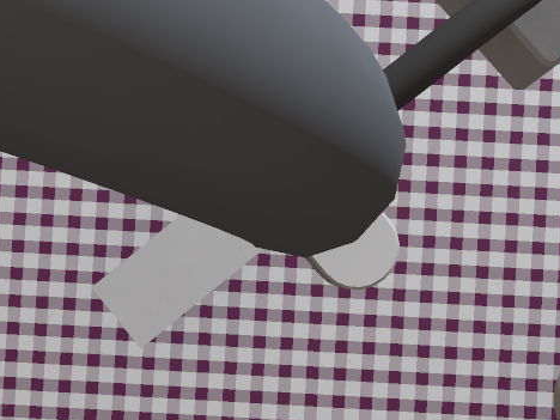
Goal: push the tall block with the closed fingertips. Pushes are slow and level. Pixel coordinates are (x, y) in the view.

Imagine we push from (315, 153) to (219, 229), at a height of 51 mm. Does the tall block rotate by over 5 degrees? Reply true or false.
false

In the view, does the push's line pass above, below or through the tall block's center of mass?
Through it

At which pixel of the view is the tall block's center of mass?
(179, 267)
